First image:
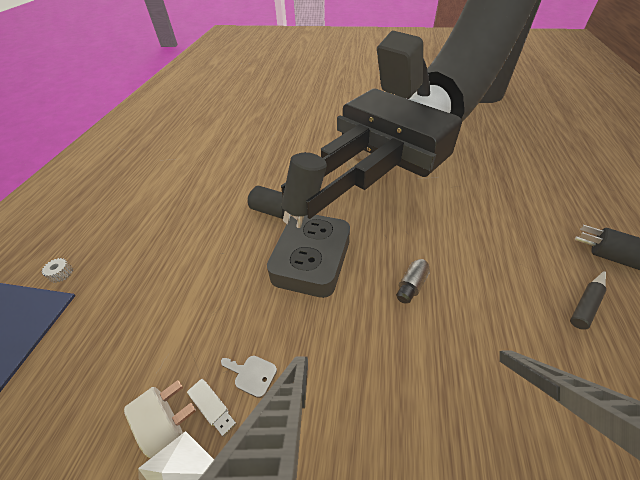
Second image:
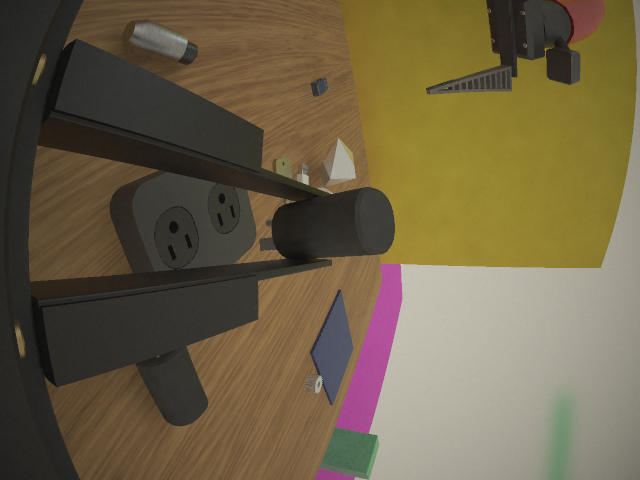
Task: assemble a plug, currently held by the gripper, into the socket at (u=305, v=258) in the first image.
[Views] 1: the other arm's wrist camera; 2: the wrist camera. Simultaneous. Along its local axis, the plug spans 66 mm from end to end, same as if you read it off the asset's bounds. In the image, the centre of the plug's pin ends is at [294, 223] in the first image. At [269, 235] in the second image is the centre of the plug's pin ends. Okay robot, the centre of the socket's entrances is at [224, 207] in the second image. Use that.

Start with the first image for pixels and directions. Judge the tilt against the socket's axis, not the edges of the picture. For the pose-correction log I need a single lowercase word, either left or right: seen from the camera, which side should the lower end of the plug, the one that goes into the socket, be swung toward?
right
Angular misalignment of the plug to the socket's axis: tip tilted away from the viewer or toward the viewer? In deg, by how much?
Toward, 6 degrees
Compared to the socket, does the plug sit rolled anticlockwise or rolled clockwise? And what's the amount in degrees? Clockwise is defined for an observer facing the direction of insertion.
Clockwise, 27 degrees
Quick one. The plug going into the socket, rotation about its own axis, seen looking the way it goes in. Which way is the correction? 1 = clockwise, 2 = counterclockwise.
2
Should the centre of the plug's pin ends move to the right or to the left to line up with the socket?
Right
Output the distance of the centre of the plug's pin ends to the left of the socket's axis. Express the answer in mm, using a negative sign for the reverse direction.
7.1
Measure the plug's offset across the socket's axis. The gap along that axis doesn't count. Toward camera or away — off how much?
14.8 mm away from the camera.
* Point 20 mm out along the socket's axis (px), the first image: [304, 245]
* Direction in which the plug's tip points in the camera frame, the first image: [-0.24, 0.75, 0.62]
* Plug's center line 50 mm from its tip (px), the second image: [347, 224]
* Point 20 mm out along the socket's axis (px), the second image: [251, 206]
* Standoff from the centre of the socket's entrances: 35.2 mm
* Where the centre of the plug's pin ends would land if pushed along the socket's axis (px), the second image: [219, 234]
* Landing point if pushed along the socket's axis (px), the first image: [297, 248]
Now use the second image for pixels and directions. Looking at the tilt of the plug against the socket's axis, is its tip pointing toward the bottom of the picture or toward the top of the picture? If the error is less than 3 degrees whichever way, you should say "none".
Down
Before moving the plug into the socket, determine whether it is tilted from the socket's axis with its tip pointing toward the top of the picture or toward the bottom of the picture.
Down
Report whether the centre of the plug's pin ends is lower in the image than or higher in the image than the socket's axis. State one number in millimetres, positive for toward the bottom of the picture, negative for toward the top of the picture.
15.6
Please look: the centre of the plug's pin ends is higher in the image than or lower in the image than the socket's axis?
Lower
